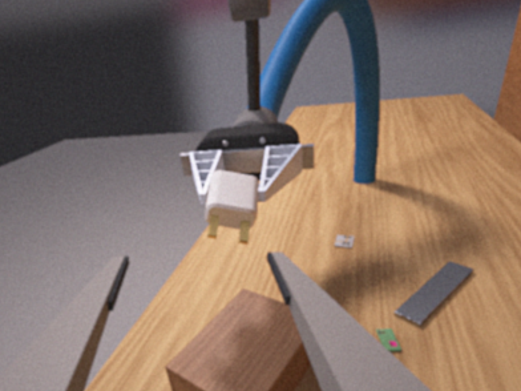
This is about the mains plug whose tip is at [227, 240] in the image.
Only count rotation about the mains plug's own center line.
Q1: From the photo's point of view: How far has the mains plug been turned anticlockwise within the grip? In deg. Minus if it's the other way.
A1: -19

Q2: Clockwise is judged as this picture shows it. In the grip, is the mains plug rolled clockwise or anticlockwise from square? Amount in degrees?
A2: 19 degrees clockwise

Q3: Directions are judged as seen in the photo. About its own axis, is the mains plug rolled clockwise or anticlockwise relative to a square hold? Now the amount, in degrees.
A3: 19 degrees clockwise
